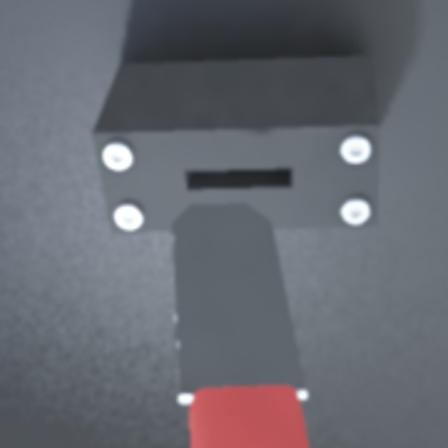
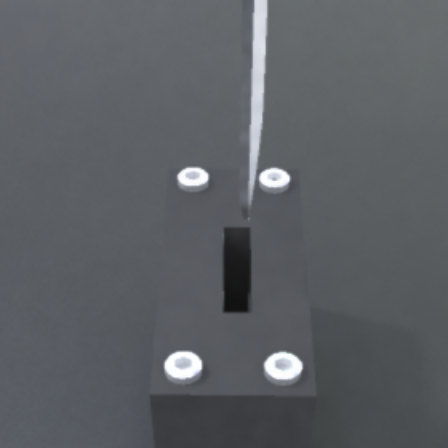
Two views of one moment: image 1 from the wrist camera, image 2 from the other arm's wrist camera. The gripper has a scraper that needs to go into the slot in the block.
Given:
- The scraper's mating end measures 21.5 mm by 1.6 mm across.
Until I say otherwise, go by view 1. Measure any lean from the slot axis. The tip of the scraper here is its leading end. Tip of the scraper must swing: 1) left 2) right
2

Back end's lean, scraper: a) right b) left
a

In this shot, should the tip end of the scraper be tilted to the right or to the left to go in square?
It should be tilted to the right.

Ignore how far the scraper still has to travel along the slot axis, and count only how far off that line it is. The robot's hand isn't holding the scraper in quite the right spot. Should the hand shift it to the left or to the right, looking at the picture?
It should shift it to the right.

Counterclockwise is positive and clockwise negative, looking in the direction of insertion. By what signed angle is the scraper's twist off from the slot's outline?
-7°

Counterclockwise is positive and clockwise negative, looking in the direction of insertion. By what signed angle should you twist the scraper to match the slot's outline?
+7°

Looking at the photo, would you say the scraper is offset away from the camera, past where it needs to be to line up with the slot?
No
